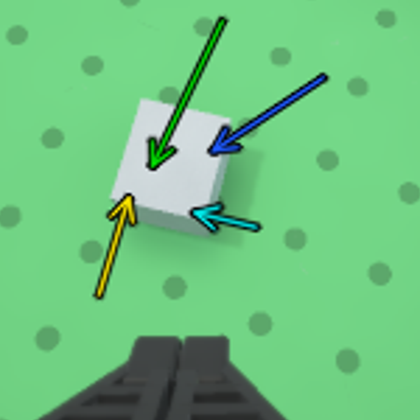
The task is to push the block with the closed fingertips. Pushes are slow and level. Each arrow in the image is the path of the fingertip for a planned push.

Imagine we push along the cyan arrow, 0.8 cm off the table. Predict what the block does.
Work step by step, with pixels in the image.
The push goes from (256, 227) to (195, 212).
In the image, it goes mostly left.
The center of mass is at (175, 169). Projected to the push's height, it's at (177, 174).
The push's line passes below the center of mass.
Pushing left, below the center of mass, turns it clockwise.
Answer: It slides, and turns clockwise by about 25° (seen from above).
